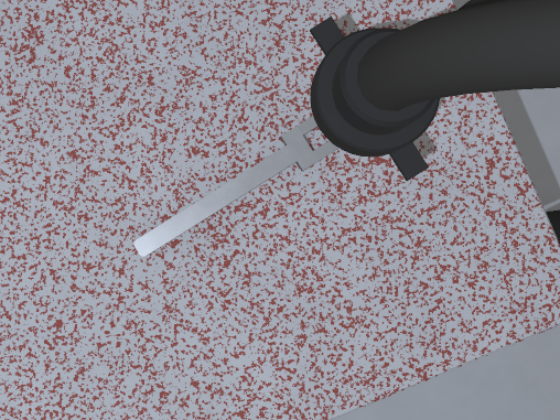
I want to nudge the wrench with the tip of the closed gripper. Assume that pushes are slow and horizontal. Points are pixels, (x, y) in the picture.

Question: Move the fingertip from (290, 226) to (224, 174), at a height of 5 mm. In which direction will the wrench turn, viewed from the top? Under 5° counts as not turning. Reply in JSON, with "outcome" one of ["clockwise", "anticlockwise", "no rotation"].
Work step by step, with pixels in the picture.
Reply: In the picture, it goes mostly left.
The center of mass is at (241, 185).
The push's line passes through the center of mass.
Pushing left, through the center of mass, slides it with almost no turn.
Answer: {"outcome": "no rotation"}
